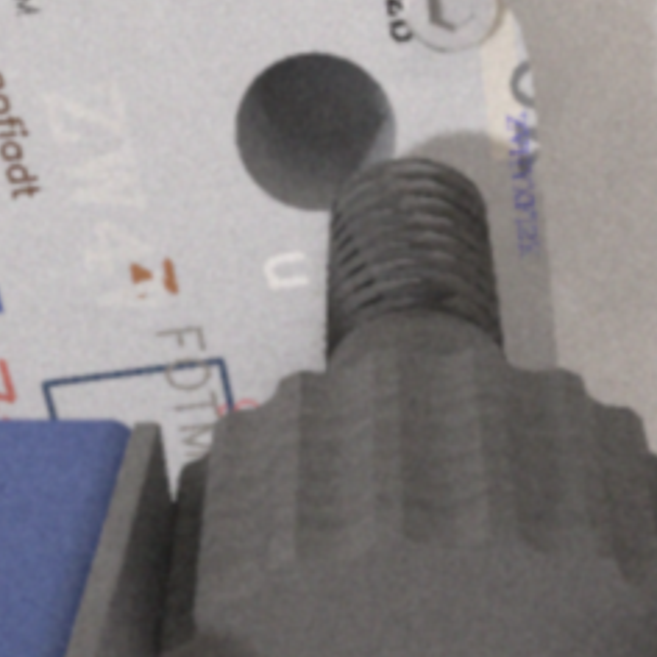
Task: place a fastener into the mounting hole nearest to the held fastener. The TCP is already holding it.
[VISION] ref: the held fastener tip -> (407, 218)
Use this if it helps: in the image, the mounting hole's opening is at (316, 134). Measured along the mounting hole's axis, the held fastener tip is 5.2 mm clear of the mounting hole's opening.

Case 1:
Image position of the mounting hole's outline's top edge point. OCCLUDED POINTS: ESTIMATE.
(313, 52)
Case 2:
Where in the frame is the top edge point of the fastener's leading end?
(408, 154)
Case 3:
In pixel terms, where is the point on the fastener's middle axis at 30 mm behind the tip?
(425, 549)
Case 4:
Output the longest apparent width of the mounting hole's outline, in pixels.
164 px
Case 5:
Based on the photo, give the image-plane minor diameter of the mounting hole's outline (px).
158 px
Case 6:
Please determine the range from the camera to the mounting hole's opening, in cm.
9.7 cm
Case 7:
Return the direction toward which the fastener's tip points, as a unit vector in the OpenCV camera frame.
[-0.05, -0.71, 0.71]
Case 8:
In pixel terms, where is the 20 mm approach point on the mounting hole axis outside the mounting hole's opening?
(301, 210)
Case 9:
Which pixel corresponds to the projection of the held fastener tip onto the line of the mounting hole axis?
(313, 151)
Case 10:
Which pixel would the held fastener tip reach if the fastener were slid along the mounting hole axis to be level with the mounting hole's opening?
(406, 198)
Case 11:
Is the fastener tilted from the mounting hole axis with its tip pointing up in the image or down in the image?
Up
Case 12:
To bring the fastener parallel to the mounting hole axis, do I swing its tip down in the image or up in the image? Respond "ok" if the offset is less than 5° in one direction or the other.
Down
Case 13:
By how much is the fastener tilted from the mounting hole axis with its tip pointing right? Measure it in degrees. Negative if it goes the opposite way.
-0.6
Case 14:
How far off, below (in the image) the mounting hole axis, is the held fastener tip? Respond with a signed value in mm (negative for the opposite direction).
5
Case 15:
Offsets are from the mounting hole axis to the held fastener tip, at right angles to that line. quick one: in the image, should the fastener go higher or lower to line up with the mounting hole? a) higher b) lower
a
